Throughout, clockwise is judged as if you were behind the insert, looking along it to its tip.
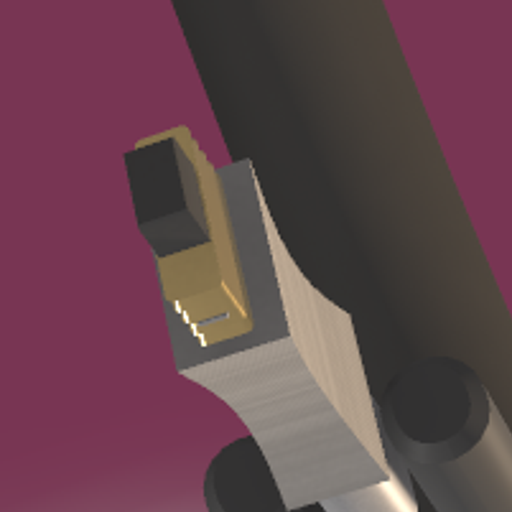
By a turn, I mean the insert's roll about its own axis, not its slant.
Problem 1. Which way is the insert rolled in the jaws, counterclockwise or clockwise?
counterclockwise
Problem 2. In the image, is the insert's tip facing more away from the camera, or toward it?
toward
